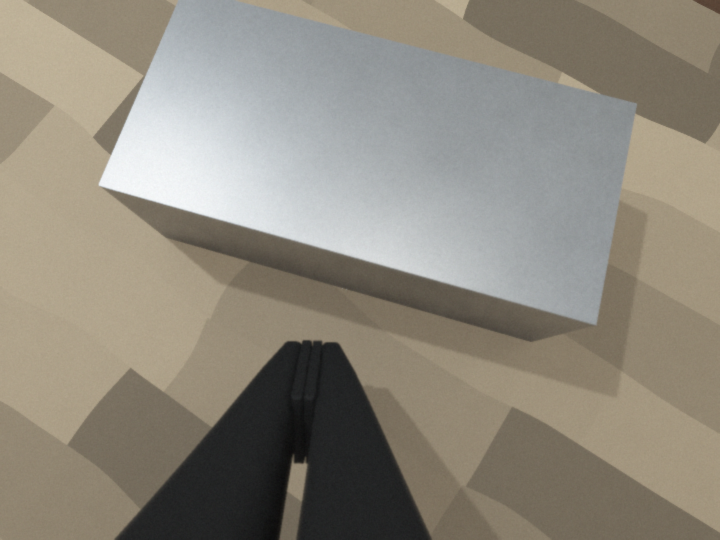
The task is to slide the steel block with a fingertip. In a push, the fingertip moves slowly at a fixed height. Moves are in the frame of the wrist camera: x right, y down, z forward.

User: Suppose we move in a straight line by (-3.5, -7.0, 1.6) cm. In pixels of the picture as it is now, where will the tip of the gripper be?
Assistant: (186, 94)

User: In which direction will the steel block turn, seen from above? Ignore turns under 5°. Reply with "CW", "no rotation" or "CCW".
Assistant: CW
